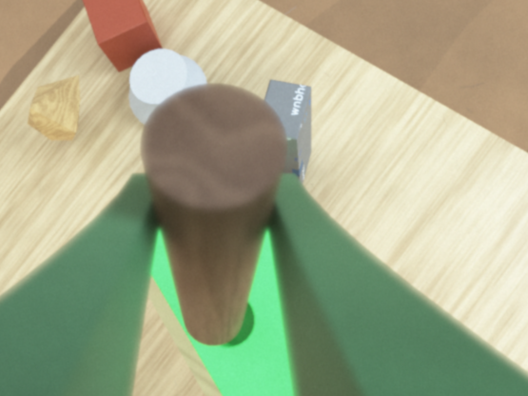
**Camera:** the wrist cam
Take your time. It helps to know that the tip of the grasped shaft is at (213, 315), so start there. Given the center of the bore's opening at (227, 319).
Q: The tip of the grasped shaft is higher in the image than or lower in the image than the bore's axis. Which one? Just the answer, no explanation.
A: higher
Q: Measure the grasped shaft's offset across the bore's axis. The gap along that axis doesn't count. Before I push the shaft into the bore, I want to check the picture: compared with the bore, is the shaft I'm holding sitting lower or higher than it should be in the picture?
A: higher
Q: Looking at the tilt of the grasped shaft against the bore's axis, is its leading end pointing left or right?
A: left
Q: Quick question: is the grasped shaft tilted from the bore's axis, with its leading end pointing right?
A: no
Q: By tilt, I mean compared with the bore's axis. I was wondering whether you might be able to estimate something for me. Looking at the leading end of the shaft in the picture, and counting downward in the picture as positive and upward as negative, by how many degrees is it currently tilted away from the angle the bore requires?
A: +12°
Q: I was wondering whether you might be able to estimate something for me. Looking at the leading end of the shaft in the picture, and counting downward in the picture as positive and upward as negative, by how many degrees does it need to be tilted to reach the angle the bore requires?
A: -12°
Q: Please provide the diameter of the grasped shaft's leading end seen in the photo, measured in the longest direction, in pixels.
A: 60 px
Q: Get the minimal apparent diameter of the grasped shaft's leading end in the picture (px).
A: 60 px
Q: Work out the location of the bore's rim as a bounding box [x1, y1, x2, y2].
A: [201, 292, 253, 346]
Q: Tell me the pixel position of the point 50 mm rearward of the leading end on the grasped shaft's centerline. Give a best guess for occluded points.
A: (213, 249)
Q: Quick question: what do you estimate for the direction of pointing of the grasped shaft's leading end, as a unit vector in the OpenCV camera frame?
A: [0.01, 0.41, 0.91]
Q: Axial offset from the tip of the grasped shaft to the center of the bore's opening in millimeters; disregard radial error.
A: Hard to tell when looking along the axis: about 26 to 43 mm. A look from the side would help.
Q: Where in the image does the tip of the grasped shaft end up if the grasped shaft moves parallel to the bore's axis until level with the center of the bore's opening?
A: (230, 317)
